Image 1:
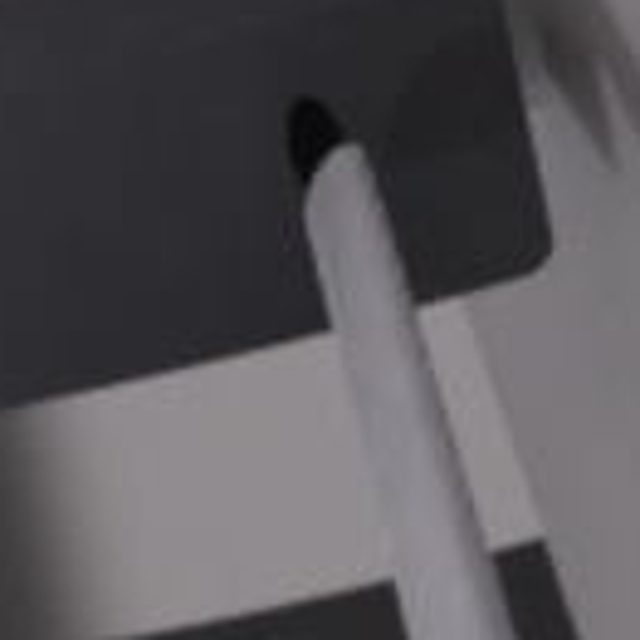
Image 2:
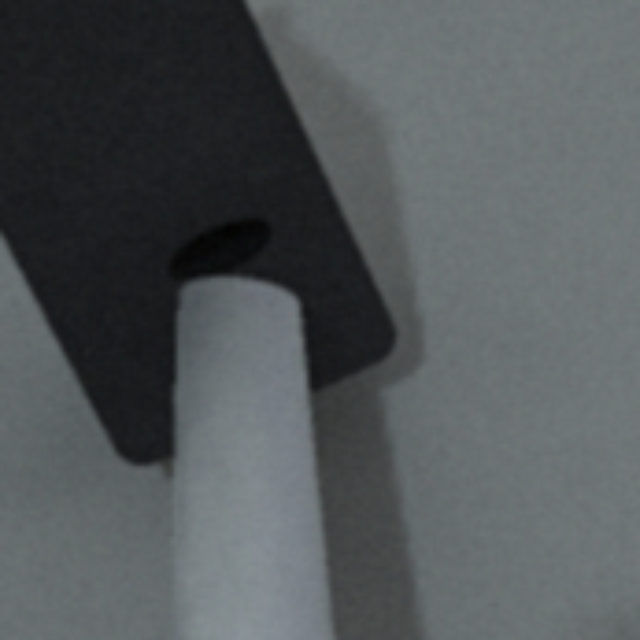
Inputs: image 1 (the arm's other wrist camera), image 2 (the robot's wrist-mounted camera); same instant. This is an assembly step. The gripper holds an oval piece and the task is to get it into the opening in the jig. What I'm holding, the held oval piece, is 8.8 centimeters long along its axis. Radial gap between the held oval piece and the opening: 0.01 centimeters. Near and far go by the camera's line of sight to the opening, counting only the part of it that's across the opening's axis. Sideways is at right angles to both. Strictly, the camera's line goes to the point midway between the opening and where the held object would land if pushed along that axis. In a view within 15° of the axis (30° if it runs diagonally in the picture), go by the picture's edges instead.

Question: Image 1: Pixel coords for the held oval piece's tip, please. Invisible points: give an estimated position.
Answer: (336, 187)

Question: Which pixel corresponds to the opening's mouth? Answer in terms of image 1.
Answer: (317, 150)

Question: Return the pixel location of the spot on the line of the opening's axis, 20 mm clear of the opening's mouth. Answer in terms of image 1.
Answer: (338, 240)

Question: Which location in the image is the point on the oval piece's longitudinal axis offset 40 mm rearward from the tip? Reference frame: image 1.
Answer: (428, 519)

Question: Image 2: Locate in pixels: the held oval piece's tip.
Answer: (238, 295)

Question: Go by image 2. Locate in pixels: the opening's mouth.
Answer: (220, 250)

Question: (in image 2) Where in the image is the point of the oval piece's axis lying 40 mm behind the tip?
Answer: (250, 606)

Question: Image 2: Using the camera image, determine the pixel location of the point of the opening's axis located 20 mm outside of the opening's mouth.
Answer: (279, 347)

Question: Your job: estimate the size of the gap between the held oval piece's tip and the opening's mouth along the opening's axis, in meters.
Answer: 0.0079 m

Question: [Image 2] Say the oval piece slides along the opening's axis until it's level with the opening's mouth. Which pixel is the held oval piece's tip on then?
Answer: (217, 259)

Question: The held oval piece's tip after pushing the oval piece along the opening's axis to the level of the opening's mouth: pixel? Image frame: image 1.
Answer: (327, 155)

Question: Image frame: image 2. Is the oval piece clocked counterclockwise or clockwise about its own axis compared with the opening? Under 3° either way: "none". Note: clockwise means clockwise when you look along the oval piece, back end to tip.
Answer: clockwise

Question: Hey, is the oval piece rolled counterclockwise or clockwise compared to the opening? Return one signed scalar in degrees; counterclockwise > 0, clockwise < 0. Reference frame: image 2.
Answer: -25

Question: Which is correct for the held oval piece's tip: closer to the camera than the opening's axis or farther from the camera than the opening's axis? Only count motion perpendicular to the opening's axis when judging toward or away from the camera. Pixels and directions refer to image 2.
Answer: farther

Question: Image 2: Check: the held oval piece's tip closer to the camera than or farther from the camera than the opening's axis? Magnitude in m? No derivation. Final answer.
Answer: farther, 0.0008 m

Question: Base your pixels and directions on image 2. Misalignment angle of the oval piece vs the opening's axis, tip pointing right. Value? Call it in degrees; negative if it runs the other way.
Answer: 18

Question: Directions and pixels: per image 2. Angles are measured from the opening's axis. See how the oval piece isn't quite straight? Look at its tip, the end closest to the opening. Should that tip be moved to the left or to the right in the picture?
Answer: Left
